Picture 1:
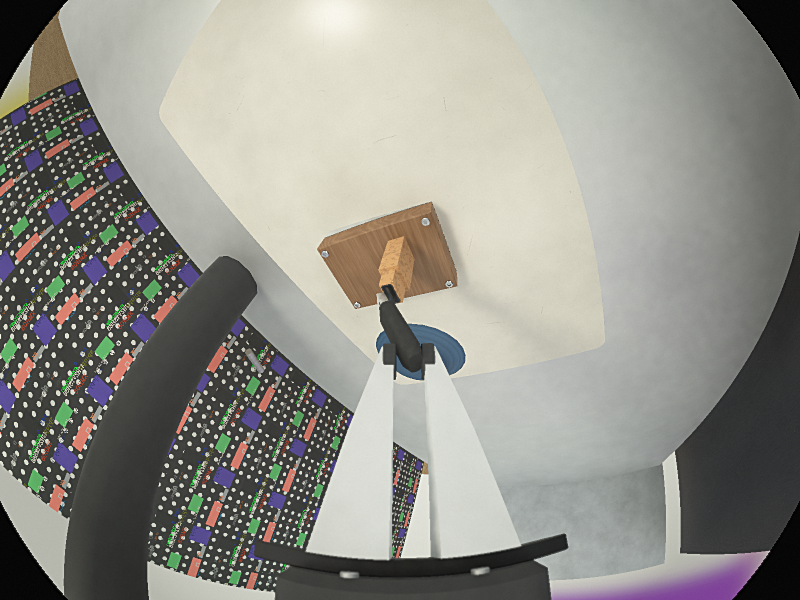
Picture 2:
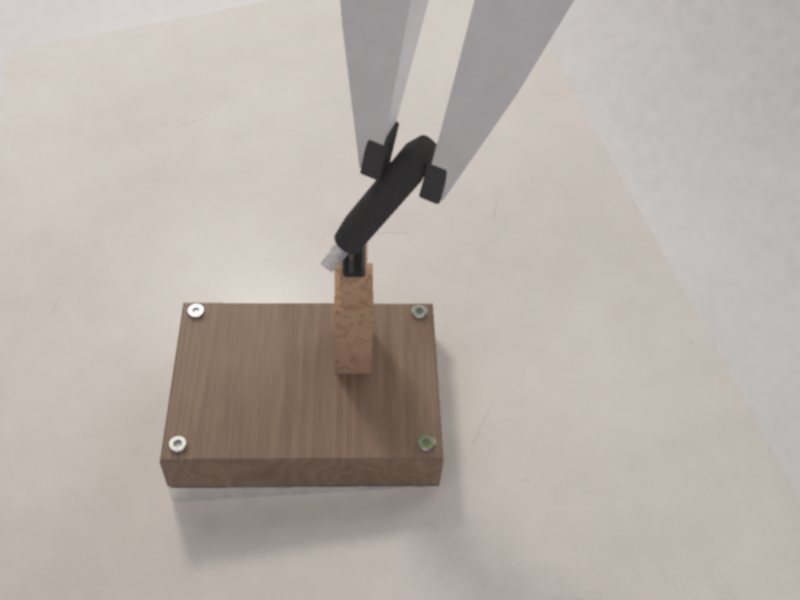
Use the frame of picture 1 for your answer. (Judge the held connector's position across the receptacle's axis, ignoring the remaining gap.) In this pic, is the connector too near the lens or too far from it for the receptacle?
Too far
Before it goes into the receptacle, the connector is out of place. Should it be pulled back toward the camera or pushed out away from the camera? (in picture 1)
Pulled back
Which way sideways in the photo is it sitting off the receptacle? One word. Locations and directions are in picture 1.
left
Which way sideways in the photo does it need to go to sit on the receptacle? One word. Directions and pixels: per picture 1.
right
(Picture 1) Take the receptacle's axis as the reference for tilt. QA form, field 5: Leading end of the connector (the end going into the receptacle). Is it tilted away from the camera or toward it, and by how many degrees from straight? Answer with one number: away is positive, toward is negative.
16°
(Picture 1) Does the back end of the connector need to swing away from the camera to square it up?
Yes
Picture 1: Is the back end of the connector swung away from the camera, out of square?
No
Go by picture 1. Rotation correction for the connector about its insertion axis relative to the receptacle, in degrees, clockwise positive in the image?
-22
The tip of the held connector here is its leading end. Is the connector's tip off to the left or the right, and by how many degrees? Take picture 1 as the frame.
The left, 24°
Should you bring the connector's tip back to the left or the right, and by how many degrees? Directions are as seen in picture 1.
The right, 24°
